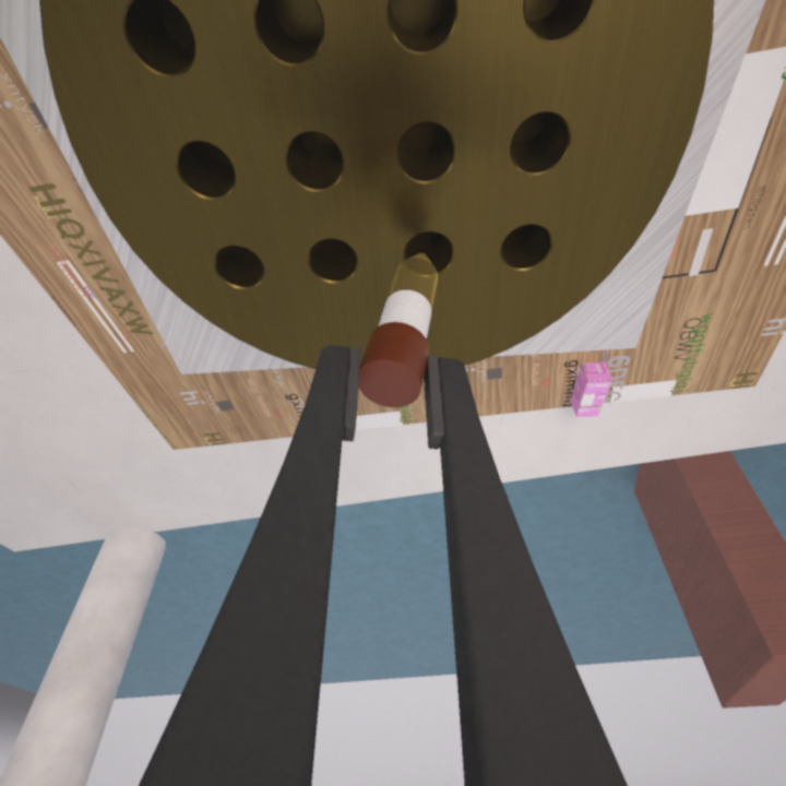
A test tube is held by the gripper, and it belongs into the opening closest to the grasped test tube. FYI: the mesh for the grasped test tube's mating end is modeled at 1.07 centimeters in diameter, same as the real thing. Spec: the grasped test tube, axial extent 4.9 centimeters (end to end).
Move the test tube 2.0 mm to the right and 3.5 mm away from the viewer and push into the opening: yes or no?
No. Tilt the test tube's rear end 9.8° to the right and 2.1° away from the viewer, pivoting on its tip. Then make that move, and slide it straight in.
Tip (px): [421, 257]
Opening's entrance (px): [428, 254]
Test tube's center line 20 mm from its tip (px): [410, 300]
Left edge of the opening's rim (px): [404, 257]
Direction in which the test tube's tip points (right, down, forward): [0.17, -0.70, 0.70]
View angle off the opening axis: 30.3°
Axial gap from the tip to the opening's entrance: 6.9 mm
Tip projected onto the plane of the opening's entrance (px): [420, 244]
